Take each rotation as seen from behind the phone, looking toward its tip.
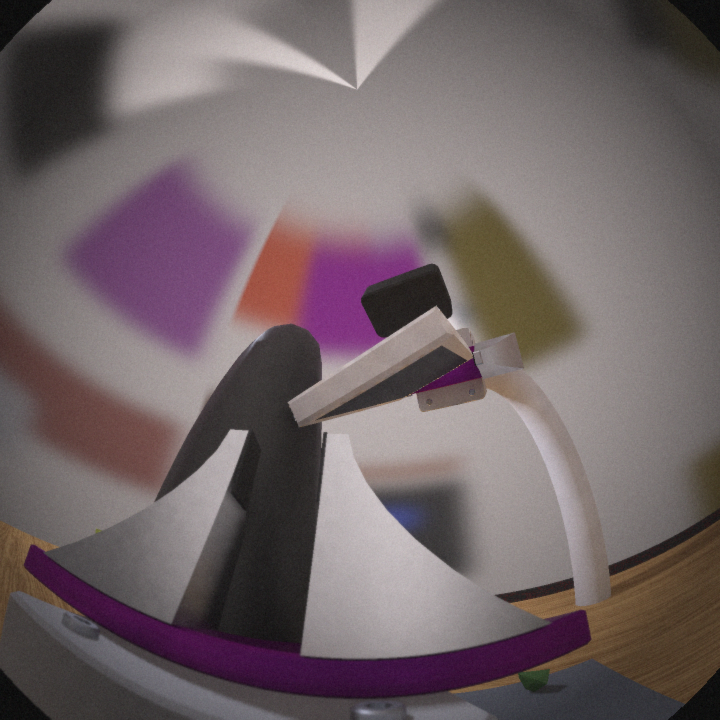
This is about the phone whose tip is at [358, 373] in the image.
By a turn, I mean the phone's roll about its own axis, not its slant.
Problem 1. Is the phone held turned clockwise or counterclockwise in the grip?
clockwise
